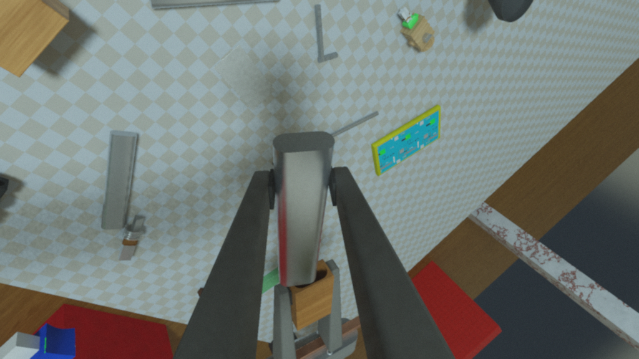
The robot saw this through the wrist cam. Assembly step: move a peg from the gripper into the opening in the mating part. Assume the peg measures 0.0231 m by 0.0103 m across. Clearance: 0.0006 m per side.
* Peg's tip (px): (297, 277)
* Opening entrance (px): (309, 275)
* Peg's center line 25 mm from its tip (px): (298, 258)
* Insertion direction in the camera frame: [-0.02, 0.73, 0.68]
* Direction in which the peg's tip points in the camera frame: [-0.07, 0.65, 0.76]
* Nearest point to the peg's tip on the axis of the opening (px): (309, 271)
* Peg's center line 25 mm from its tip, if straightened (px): (296, 253)
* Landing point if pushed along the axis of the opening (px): (297, 281)

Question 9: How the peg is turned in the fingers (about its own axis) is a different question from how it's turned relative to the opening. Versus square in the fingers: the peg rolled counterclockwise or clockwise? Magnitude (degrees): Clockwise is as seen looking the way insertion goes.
6° counterclockwise

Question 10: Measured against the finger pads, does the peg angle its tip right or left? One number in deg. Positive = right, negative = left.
-4

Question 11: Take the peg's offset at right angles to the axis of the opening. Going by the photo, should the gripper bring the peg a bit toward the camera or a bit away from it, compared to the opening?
A bit away from the camera, 3.7 mm.

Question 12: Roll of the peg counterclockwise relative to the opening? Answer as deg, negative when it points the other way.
-19

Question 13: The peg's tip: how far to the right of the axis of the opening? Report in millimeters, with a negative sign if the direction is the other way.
-7.8

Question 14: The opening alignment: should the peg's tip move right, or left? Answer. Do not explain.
Right

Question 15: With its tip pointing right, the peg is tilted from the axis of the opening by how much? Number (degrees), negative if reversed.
-2

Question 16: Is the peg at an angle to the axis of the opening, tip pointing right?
No

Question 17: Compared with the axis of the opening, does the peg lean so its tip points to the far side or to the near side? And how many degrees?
7° to the far side

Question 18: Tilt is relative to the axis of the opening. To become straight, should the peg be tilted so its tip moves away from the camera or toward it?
It should be tilted so its tip moves toward the camera.
